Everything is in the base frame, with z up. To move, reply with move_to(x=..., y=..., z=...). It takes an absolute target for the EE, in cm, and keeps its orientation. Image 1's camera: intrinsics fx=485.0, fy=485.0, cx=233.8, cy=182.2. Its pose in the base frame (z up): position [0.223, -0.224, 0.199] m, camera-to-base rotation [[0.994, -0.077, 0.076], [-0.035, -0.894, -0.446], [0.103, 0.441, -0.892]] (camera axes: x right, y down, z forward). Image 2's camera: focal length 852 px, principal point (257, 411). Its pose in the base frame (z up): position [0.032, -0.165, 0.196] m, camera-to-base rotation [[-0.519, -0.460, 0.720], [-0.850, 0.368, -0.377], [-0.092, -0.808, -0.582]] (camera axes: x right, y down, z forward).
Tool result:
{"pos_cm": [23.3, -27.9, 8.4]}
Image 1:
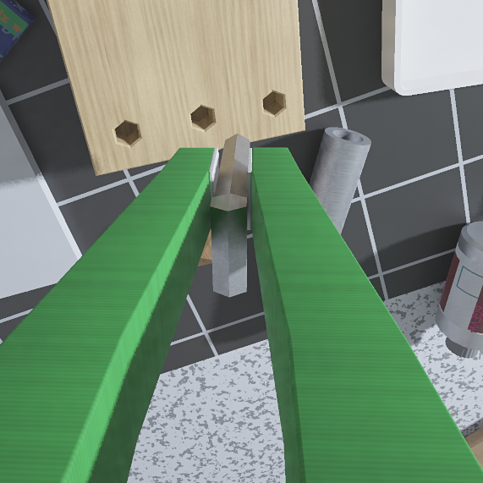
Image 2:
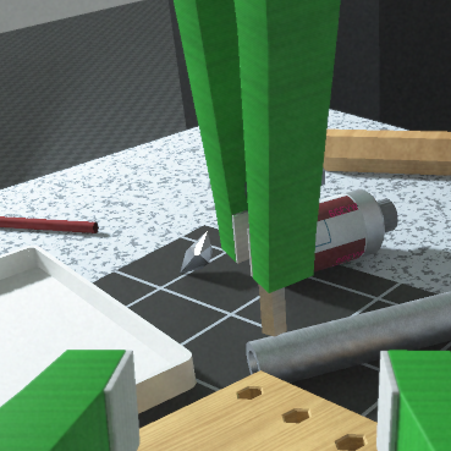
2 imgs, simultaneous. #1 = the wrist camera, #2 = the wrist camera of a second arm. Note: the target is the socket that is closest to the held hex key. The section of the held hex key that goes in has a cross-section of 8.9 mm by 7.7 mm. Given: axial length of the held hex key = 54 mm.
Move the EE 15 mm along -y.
move_to(x=23.3, y=-29.4, z=8.4)

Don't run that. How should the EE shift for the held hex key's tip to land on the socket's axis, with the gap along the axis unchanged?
move_to(x=22.8, y=-27.8, z=8.5)
